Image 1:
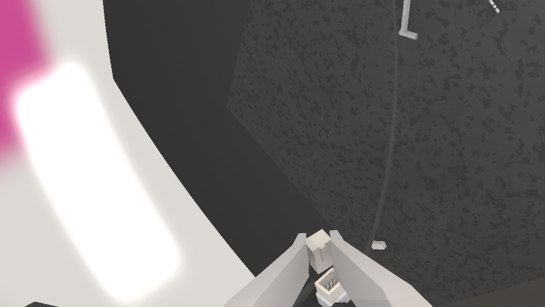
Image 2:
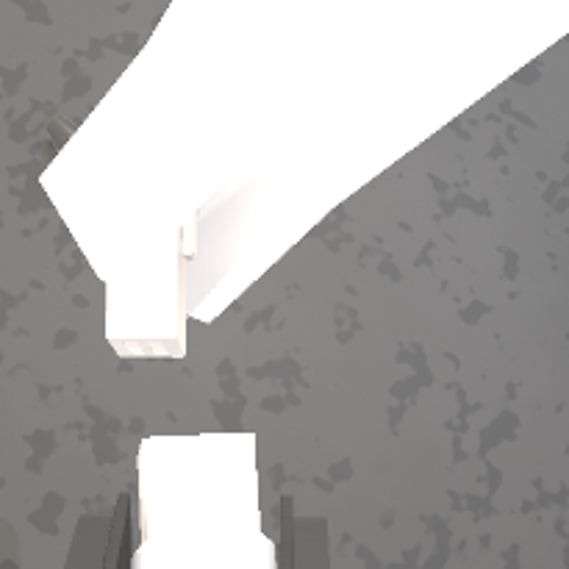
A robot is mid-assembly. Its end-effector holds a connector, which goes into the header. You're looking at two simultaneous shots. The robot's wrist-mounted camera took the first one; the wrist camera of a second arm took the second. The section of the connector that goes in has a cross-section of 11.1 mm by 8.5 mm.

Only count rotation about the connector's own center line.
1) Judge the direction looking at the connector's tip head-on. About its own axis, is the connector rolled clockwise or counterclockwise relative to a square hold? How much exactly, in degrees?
31 degrees clockwise

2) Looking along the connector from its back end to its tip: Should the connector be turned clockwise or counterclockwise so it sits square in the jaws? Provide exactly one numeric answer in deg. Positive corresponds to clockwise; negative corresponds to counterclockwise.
31

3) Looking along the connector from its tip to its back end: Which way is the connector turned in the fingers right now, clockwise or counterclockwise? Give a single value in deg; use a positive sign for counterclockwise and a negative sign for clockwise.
-31

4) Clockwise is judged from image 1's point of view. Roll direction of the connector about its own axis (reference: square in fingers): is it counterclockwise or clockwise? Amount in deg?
31 degrees counterclockwise
